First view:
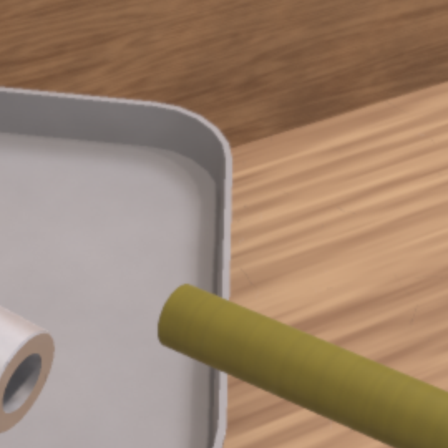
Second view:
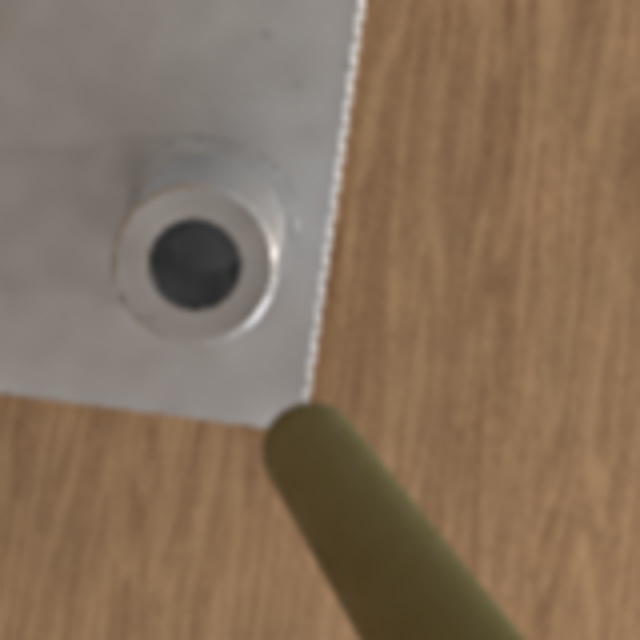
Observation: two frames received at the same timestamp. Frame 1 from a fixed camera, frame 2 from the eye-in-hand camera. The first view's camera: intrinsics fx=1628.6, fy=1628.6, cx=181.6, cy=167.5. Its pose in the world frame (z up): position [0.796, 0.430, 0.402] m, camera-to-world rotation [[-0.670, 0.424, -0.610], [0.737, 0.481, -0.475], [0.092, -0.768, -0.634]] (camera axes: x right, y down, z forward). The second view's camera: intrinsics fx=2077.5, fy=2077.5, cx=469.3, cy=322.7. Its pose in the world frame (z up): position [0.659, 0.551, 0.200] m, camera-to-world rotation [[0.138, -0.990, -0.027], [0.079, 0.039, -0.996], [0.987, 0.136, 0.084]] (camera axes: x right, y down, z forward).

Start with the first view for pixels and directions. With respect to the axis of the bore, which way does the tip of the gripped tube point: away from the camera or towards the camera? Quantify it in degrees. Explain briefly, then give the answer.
If it were straight, the gripped tube would be seen about 71° from end-on
It's seen about 61° from end-on
Its tail end leans 71 - 61 = 10° towards the camera, so its tip points away from the camera
Answer: Away, 10°
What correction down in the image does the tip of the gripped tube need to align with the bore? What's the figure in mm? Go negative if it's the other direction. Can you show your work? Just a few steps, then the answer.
Tip at (177, 315), bore at (22, 383)
Gap along the axis ≈ 20.9 mm
Pushed straight in, it lands at (78, 264)
Its miss has a component of 131.0 px up in the image
Scale that way ≈ 5.66 px/mm
Offset = 131.0 / 5.66 = 23.1 mm
Answer: 23.1
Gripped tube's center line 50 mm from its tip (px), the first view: (433, 425)
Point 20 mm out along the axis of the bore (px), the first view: (115, 434)
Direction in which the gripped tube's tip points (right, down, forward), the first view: [-0.81, -0.30, 0.50]
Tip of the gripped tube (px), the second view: (310, 449)
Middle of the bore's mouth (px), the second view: (194, 265)
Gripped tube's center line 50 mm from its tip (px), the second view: (390, 568)
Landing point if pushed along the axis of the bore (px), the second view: (313, 404)
